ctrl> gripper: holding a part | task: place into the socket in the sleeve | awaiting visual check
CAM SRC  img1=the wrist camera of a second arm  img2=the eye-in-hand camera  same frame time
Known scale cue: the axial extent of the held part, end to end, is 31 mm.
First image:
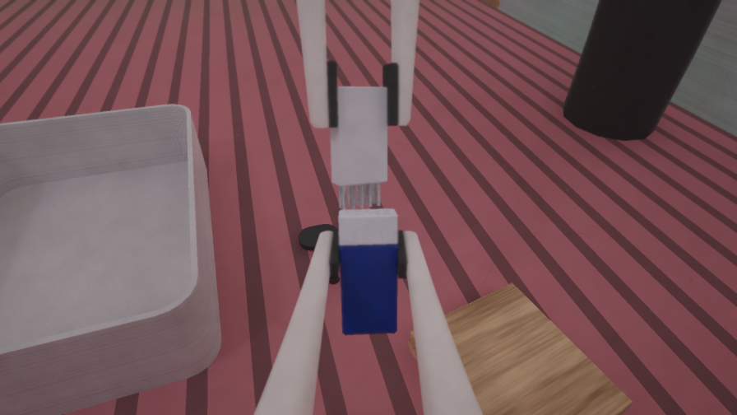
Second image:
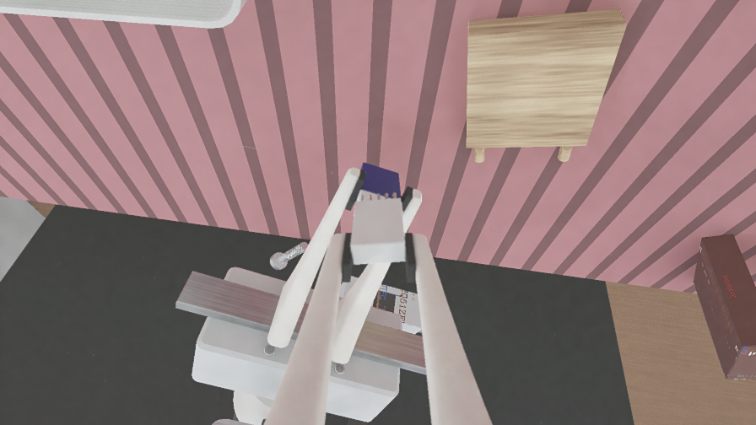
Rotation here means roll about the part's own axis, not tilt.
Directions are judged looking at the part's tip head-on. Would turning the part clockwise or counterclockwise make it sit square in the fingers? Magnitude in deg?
Counterclockwise, 5°

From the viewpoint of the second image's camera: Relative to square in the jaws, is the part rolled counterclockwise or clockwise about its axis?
Counterclockwise
